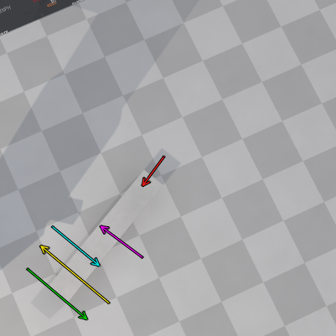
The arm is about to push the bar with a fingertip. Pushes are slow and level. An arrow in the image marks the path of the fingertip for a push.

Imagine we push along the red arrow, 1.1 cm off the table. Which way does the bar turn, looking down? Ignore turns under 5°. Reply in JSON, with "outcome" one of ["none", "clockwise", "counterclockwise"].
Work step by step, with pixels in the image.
The push goes from (163, 156) to (142, 185).
In the image, it goes mostly down.
The center of mass is at (105, 235).
The push's line passes through the center of mass.
Pushing down, through the center of mass, slides it with almost no turn.
Answer: {"outcome": "none"}
